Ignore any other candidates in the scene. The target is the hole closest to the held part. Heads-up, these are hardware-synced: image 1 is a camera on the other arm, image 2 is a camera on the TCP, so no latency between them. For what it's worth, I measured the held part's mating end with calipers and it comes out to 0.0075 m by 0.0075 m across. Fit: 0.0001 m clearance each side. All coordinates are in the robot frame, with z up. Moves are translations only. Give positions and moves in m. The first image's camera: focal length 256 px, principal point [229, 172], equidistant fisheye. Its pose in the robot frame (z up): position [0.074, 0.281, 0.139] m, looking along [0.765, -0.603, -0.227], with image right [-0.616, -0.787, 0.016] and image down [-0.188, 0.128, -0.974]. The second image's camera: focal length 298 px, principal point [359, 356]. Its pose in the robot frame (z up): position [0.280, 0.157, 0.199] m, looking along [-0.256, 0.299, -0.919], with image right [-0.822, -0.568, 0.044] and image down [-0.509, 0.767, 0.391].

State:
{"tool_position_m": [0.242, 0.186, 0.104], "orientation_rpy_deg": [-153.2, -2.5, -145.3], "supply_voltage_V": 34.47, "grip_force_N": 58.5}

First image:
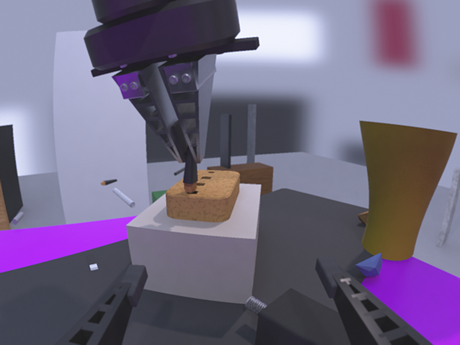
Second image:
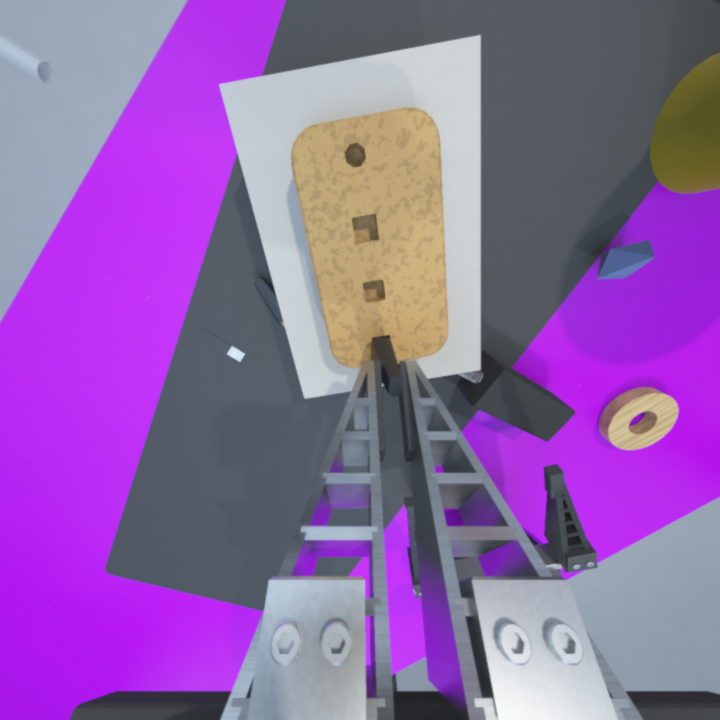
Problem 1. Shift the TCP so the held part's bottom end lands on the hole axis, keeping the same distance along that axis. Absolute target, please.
[0.241, 0.185, 0.104]
